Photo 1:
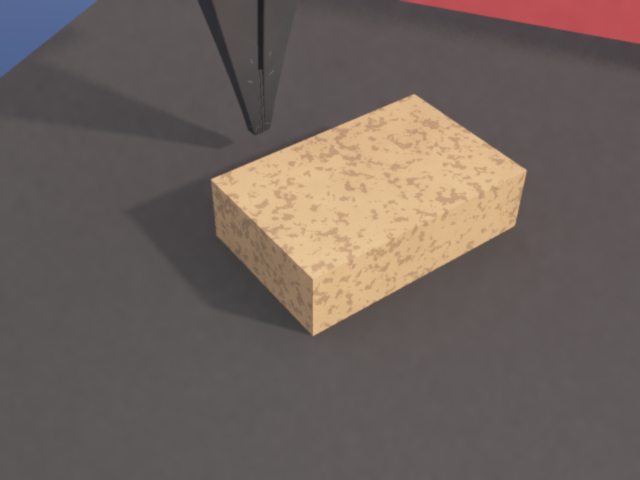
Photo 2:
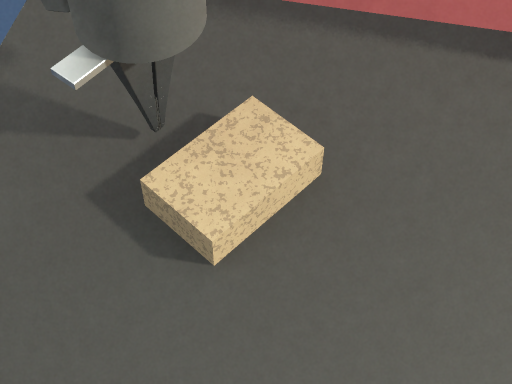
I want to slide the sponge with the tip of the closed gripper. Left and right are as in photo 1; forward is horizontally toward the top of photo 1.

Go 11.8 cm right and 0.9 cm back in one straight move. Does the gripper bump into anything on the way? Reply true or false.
true
